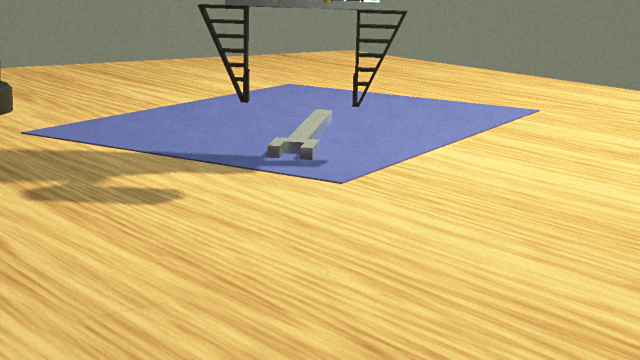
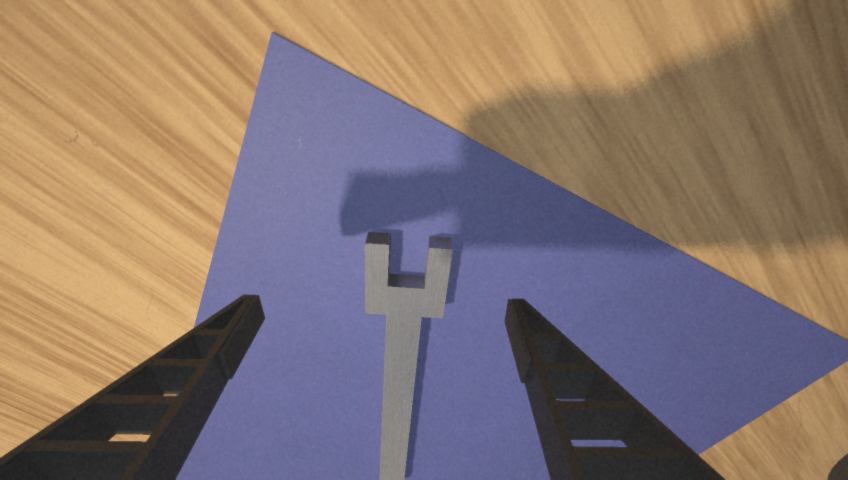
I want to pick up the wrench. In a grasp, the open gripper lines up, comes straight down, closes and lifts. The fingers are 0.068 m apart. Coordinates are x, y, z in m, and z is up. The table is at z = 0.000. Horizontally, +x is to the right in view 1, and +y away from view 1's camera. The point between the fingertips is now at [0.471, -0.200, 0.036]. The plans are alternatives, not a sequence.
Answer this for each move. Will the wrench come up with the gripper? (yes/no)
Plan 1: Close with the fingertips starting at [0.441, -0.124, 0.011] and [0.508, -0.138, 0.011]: no
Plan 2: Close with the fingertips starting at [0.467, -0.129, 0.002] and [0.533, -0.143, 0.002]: yes
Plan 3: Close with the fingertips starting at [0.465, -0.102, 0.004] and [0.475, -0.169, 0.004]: no
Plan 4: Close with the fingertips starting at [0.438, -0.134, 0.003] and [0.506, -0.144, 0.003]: yes
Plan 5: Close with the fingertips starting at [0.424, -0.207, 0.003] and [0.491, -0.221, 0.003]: no
